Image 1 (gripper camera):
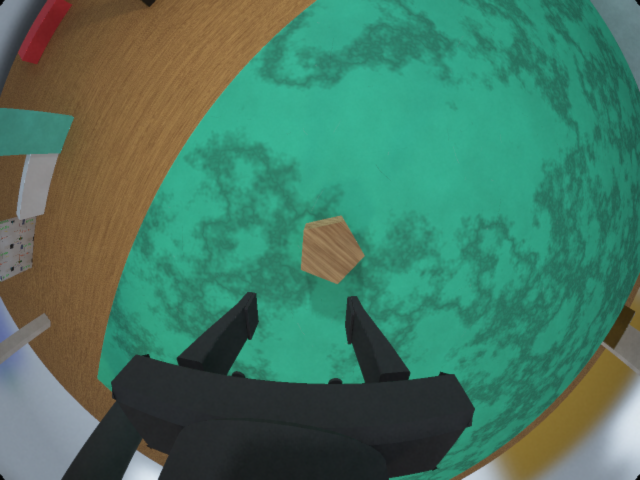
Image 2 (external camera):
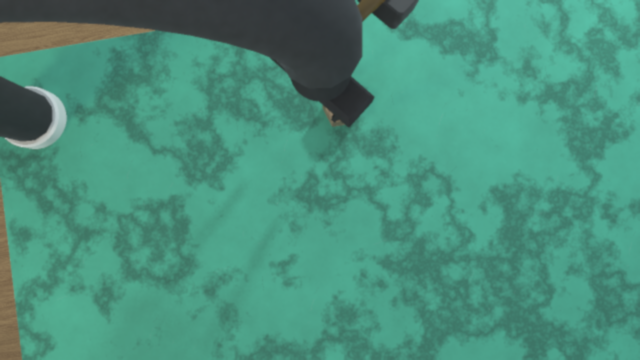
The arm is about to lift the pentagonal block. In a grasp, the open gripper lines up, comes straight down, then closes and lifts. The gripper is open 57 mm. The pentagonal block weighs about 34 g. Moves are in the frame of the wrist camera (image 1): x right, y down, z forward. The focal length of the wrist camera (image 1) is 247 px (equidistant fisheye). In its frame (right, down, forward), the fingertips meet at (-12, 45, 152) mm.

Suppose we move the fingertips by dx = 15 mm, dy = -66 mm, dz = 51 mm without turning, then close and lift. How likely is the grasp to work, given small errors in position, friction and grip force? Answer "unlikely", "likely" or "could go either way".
unlikely

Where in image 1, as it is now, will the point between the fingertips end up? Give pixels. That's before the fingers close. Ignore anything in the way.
(324, 214)
